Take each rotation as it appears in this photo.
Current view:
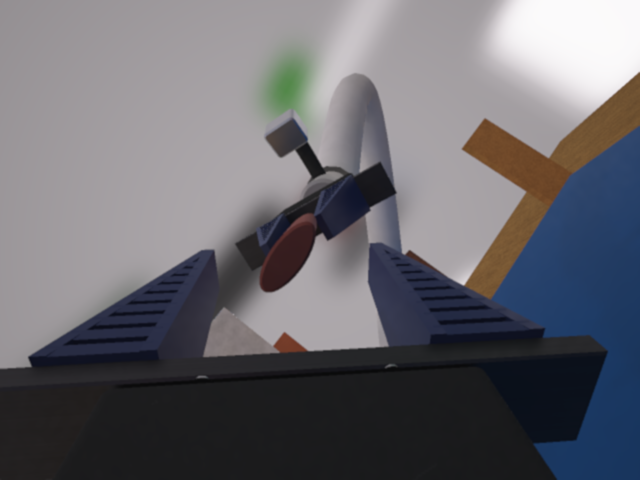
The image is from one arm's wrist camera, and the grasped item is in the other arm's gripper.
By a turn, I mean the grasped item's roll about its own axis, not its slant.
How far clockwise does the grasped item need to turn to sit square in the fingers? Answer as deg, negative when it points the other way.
25
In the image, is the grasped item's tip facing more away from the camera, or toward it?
toward
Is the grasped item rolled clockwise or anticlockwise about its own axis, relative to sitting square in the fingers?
anticlockwise
